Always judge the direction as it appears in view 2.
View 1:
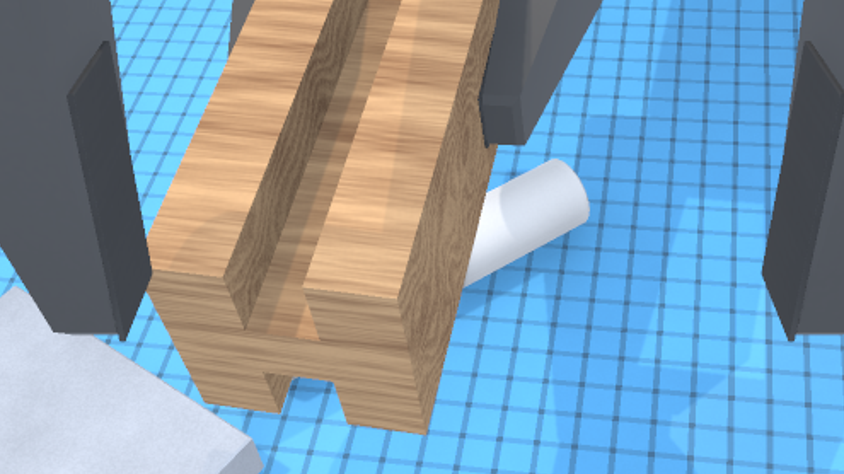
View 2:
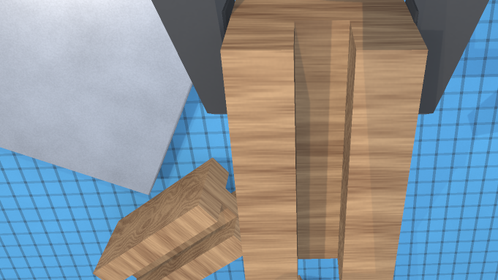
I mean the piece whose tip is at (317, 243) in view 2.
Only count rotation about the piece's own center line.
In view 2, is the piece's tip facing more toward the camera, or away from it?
Away
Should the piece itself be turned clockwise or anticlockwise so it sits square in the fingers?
Clockwise
